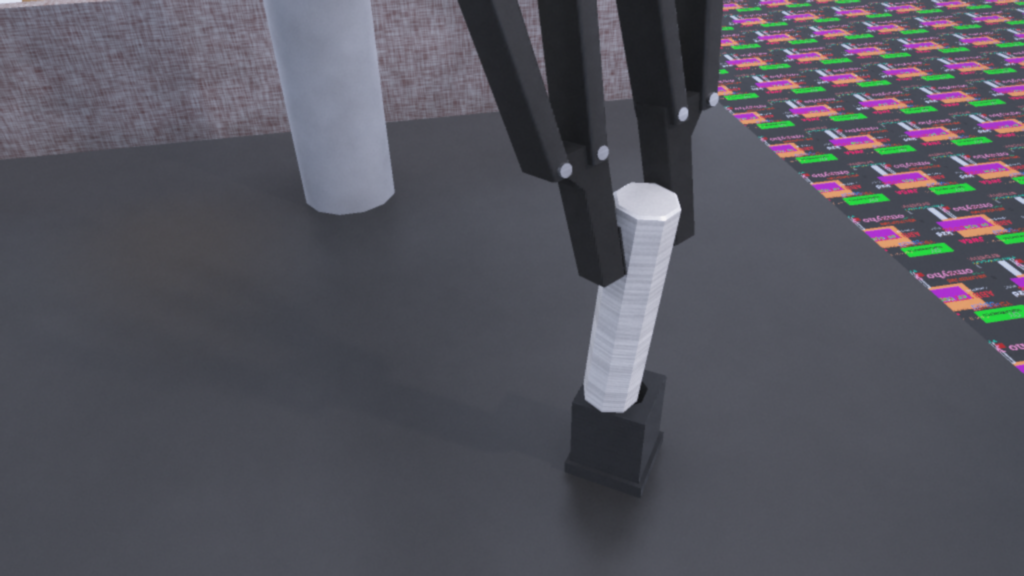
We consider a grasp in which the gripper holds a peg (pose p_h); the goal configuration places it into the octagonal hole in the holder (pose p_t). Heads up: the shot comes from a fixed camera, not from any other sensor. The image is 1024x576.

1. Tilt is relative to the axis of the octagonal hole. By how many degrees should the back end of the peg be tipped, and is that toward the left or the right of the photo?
4.6°, toward the left.
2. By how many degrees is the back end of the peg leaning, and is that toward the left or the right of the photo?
4.6°, toward the right.
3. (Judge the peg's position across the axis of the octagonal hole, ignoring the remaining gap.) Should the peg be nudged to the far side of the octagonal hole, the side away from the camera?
Yes
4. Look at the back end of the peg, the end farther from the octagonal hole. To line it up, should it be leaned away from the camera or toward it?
Away
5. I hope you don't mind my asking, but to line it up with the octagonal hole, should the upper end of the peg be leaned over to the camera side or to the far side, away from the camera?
Far side
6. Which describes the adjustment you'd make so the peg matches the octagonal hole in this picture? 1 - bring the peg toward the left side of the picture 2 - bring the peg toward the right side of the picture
2
